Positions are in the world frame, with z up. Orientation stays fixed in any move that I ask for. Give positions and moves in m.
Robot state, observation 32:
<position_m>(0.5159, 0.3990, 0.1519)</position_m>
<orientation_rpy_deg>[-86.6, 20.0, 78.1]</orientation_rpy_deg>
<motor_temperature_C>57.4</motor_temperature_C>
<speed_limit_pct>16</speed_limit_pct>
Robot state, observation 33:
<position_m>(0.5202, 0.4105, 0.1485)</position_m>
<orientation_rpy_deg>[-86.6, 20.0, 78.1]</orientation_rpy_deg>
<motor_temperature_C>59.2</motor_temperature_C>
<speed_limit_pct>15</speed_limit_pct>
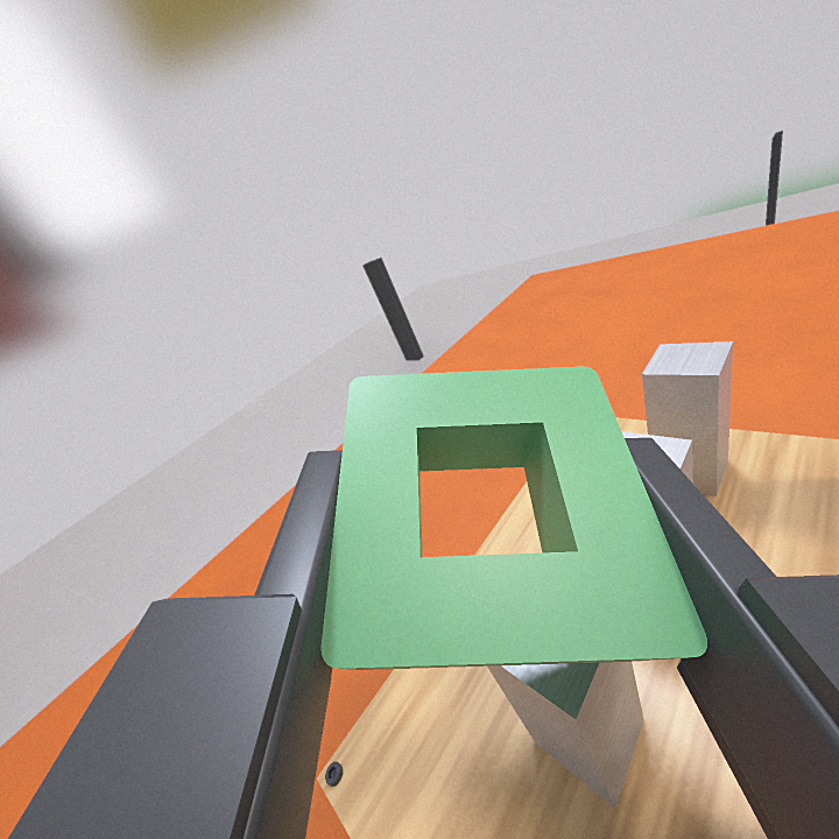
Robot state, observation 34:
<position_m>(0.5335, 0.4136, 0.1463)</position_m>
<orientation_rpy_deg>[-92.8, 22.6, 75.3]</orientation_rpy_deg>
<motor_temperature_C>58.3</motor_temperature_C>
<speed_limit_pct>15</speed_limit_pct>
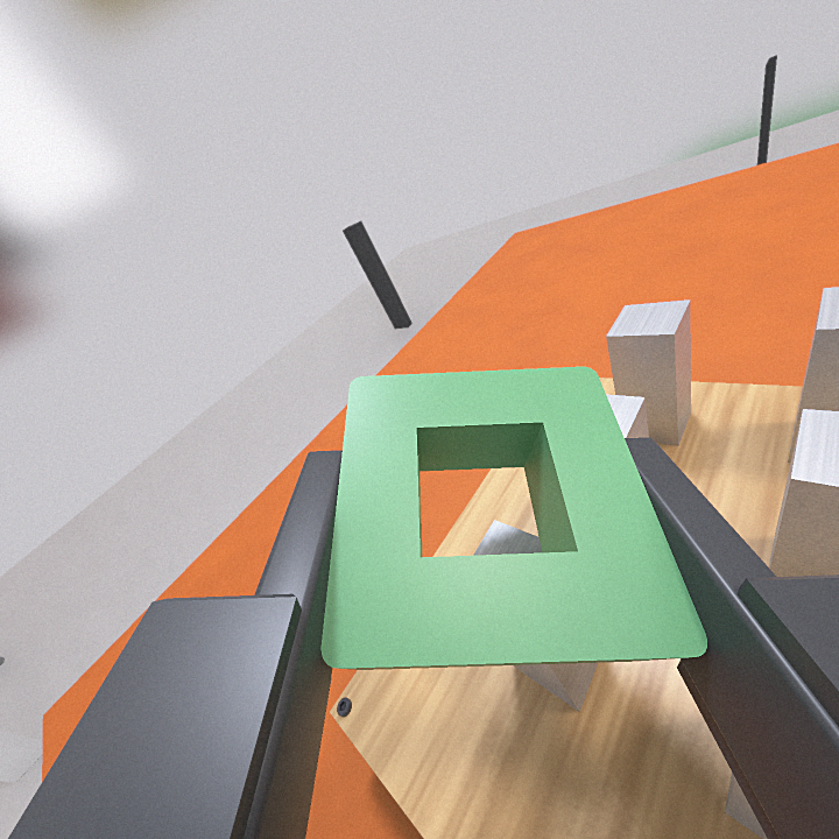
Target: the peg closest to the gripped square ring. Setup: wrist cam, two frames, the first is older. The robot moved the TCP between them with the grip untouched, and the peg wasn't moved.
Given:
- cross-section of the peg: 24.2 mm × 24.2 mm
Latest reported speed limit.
15%

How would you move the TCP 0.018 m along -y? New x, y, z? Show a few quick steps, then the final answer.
Now at (0.5335, 0.4136, 0.1463)
Move by (0.0000, -0.0180, 0.0000)
x: 0.5335 + 0.0000 = 0.5335
y: 0.4136 - 0.0180 = 0.3956
z: 0.1463 + 0.0000 = 0.1463
Answer: (0.5335, 0.3956, 0.1463)

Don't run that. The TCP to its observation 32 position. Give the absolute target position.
(0.5159, 0.3990, 0.1519)

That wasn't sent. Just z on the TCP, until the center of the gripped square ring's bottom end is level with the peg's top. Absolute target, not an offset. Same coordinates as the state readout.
(0.5335, 0.4136, 0.1210)
